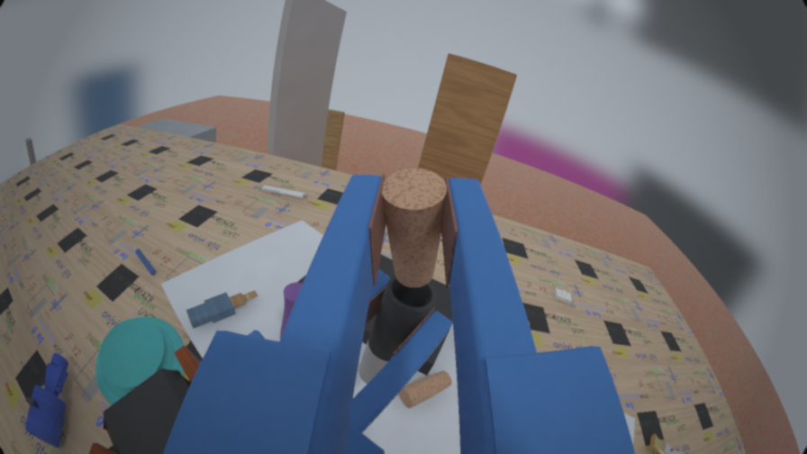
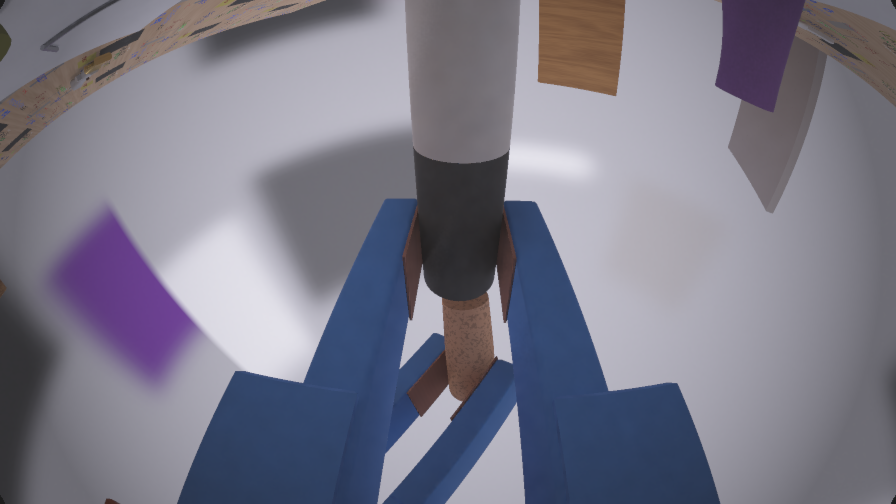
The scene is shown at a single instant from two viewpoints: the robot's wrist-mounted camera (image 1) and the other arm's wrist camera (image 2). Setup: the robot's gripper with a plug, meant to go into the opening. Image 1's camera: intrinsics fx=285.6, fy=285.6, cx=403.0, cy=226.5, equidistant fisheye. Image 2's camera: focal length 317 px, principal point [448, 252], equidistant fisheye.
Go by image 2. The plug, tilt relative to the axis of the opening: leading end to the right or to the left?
left

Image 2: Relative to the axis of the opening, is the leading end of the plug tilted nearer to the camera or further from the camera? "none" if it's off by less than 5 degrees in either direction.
further

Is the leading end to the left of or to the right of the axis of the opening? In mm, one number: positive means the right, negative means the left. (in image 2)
2.2

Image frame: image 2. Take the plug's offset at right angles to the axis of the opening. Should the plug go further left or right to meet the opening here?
left
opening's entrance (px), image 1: [412, 290]
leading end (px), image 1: [414, 270]
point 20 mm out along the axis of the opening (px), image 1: [427, 256]
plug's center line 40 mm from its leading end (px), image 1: [414, 194]
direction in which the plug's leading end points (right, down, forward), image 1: [0.03, 0.69, 0.73]
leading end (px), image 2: [465, 297]
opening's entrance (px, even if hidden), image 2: [459, 274]
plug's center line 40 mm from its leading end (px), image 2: [472, 380]
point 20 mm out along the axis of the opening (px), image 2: [458, 311]
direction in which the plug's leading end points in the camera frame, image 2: [-0.10, -0.92, -0.38]
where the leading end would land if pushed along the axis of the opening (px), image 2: [466, 276]
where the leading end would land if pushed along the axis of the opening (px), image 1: [407, 288]
